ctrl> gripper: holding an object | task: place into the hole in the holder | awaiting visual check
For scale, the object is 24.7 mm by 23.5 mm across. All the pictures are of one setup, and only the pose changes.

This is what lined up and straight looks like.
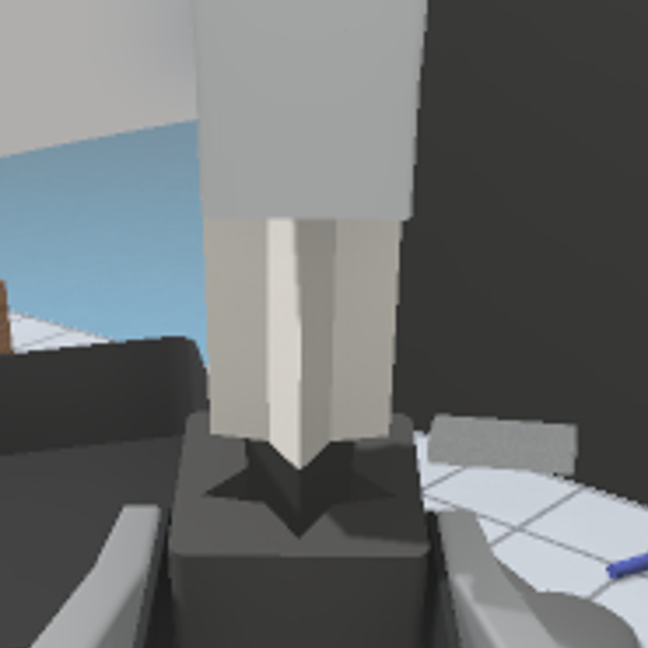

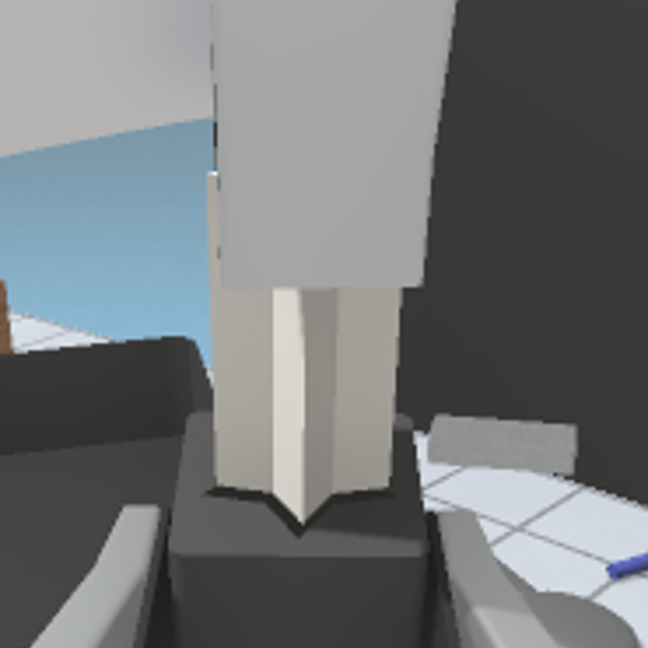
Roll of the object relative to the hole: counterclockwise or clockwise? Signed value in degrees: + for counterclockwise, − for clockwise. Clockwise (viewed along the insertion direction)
0
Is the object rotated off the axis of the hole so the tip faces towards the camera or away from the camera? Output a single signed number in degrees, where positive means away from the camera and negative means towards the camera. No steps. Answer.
0
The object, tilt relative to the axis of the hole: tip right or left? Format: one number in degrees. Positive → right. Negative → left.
0
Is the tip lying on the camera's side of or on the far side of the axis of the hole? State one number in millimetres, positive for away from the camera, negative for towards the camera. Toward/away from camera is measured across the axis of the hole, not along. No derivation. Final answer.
0.5
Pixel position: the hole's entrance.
(299, 477)

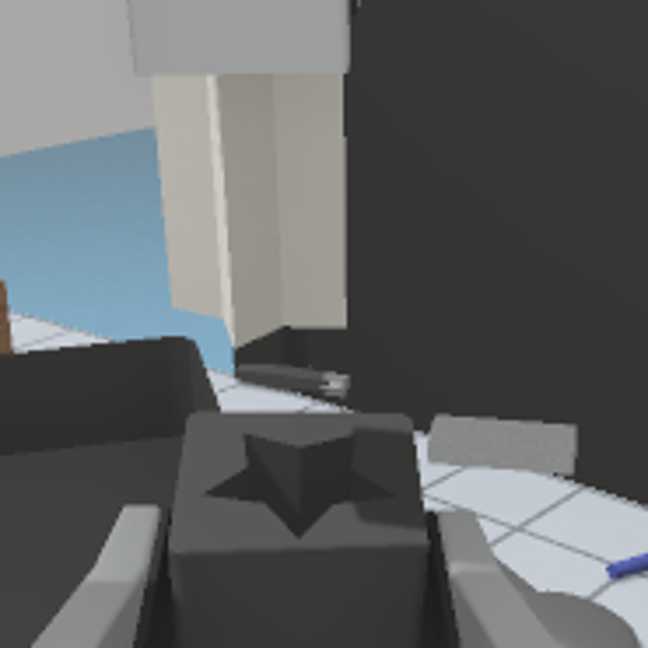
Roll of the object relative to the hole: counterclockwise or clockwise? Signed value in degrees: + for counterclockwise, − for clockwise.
-17
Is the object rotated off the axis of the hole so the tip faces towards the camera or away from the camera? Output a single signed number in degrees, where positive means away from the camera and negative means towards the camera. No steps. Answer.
1
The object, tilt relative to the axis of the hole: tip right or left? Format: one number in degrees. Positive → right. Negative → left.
2
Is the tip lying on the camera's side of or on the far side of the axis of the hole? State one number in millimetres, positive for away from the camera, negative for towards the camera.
4.4
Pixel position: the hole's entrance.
(299, 477)

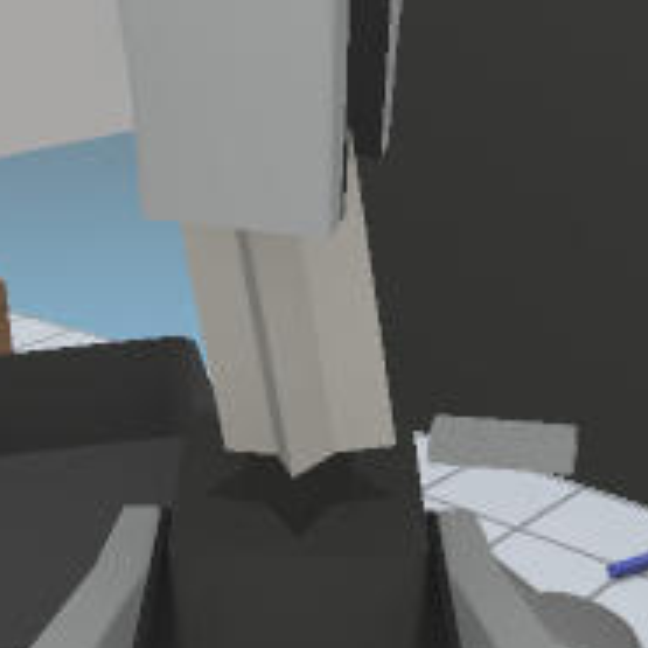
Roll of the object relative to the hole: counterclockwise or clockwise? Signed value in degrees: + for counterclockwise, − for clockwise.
-14
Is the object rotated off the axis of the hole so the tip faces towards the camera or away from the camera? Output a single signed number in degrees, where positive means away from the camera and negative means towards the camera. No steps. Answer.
-8
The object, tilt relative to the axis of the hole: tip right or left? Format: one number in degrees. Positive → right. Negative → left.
10
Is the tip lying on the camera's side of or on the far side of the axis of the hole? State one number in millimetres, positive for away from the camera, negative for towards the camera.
-0.2
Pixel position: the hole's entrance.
(299, 477)

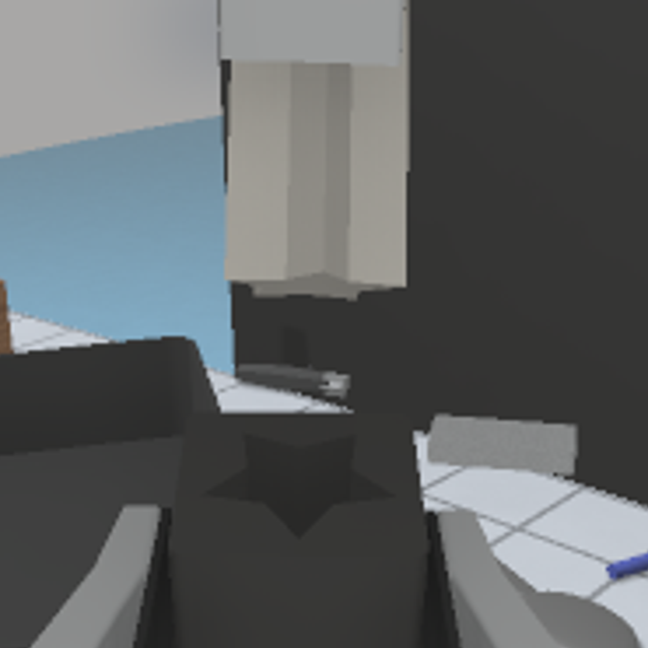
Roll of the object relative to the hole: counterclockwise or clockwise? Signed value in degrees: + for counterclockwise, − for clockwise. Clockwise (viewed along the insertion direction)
5
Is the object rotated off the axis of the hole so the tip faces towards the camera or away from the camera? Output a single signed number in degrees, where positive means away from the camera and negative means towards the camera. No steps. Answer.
-34
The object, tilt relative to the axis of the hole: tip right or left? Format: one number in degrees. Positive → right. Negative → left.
0
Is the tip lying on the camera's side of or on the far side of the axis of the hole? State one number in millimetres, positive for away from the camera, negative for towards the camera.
7.3
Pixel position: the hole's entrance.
(299, 477)

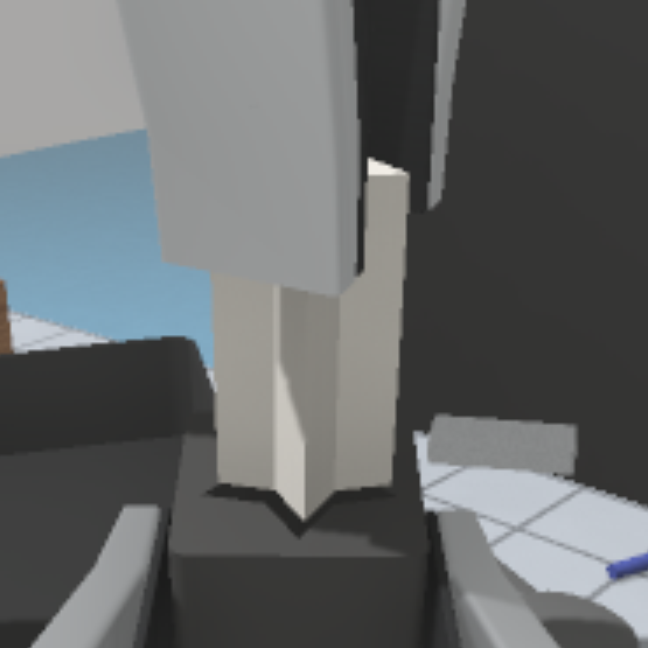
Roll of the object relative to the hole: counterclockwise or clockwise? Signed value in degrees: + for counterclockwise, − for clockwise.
0
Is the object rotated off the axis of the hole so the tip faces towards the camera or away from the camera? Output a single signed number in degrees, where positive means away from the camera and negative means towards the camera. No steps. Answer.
0
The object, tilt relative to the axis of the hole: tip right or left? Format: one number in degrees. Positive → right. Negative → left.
0
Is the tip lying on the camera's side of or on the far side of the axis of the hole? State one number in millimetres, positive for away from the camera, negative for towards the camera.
0.4
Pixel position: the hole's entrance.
(299, 477)

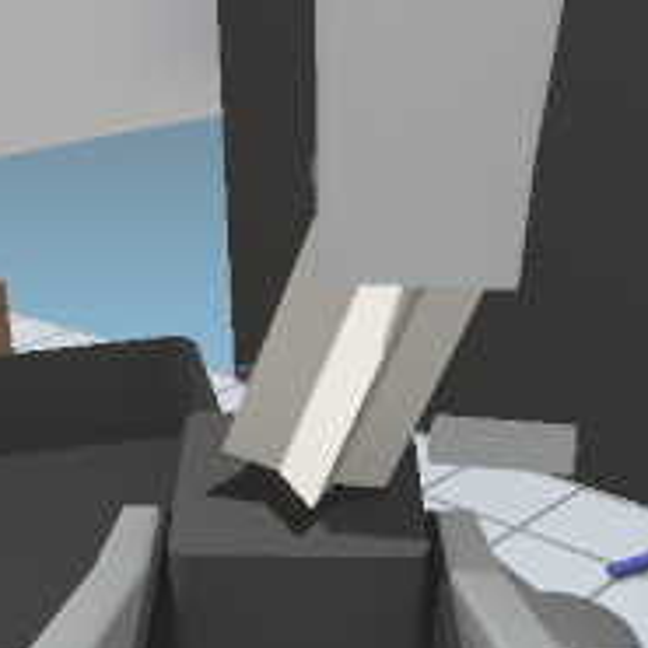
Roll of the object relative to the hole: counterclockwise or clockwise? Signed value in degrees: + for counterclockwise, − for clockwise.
7
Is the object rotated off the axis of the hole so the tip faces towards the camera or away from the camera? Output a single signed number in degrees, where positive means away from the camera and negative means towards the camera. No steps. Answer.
1
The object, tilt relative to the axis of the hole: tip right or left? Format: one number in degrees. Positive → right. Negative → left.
-19
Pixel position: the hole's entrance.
(299, 477)

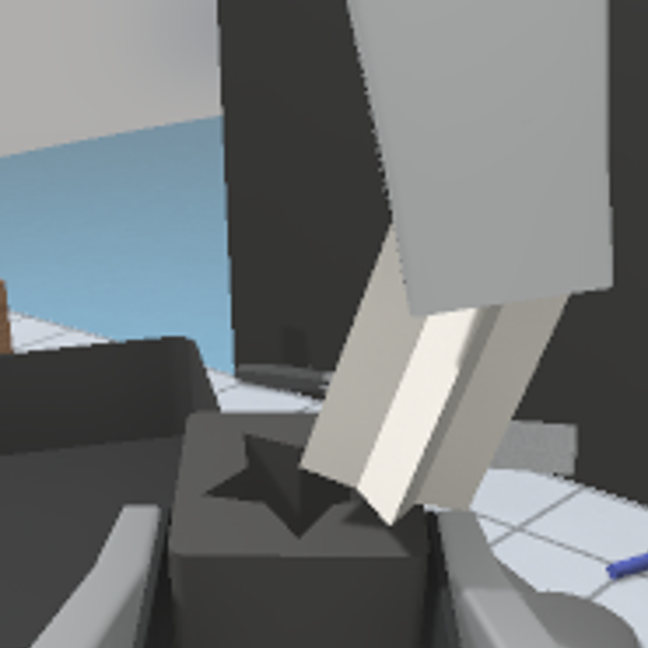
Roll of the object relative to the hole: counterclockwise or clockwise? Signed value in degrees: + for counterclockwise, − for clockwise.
1
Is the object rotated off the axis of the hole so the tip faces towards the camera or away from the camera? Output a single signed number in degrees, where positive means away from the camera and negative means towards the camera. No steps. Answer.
-3
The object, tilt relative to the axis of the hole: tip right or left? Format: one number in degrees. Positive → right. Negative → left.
-17
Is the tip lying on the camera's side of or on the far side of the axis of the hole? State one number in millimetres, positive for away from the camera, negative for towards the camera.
-5.4
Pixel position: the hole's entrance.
(299, 477)
